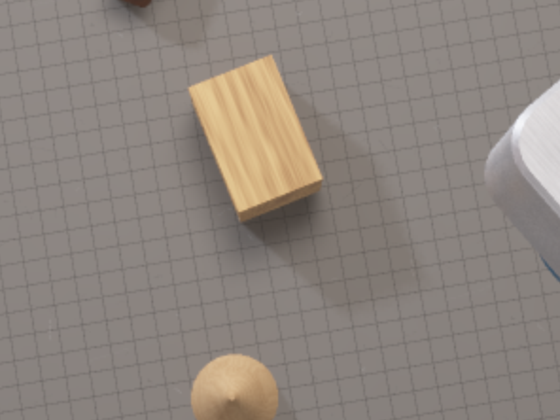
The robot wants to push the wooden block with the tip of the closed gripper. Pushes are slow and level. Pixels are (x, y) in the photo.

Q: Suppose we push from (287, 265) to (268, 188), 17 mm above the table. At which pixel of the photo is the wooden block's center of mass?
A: (255, 140)

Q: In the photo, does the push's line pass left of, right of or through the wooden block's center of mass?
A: Through it

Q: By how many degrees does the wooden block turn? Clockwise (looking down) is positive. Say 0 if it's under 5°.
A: 0
